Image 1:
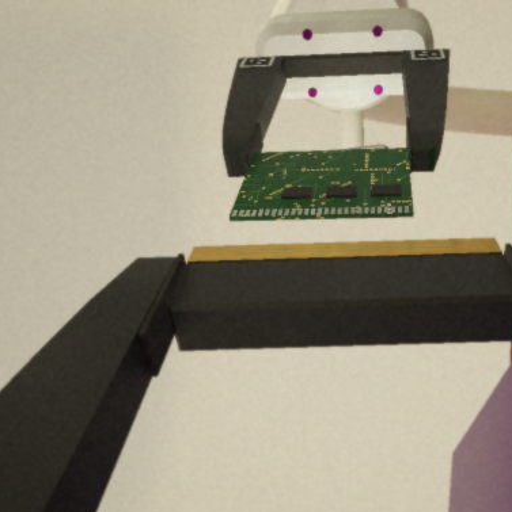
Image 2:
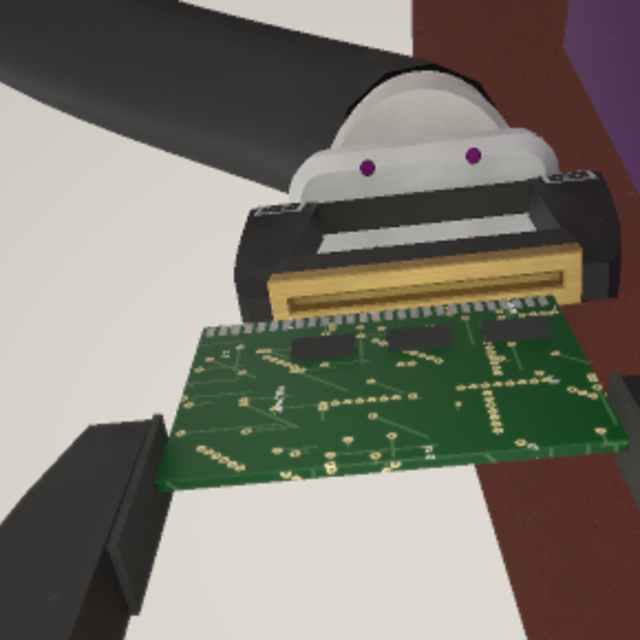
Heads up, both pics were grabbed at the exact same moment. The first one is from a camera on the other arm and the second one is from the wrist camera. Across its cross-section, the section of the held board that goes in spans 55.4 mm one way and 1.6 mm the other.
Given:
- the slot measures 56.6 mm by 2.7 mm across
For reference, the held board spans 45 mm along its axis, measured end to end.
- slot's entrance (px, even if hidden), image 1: [344, 262]
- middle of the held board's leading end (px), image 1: [320, 217]
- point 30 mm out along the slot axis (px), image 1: [343, 208]
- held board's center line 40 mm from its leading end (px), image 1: [329, 157]
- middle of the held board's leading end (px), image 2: [377, 315]
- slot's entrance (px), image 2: [424, 293]
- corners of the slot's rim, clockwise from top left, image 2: [289, 299], [563, 272], [563, 286], [291, 312]
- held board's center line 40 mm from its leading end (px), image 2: [389, 445]
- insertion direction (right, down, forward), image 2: [0.05, -0.50, 0.86]
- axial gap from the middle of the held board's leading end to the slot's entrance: 44 mm
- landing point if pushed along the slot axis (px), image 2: [386, 253]
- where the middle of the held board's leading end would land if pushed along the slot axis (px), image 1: [316, 297]
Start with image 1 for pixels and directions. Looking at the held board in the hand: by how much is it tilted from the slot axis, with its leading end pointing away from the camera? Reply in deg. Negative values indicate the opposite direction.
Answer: 7
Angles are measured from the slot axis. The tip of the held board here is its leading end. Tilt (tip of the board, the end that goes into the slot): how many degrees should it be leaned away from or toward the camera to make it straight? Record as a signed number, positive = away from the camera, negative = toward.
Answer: -7°
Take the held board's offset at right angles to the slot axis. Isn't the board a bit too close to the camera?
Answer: No
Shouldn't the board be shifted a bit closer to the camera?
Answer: Yes
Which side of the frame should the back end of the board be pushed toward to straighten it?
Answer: Left
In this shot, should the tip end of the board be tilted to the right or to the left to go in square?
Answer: It should be tilted to the right.
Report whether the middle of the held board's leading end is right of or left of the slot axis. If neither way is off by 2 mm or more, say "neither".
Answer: left
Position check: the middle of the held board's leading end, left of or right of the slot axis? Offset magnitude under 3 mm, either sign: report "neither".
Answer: left
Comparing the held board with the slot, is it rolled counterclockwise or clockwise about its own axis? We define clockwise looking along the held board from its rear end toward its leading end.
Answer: clockwise
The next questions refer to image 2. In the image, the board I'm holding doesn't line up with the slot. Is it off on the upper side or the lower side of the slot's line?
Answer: upper
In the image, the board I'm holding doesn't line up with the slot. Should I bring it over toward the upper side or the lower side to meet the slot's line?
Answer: lower
